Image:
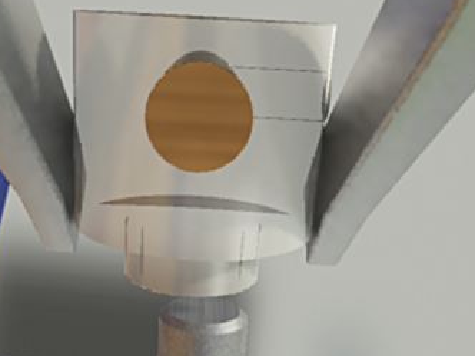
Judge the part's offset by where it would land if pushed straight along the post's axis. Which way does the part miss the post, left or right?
left

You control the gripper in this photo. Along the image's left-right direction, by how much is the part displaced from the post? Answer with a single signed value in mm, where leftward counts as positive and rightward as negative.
+4 mm

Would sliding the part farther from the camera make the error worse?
No
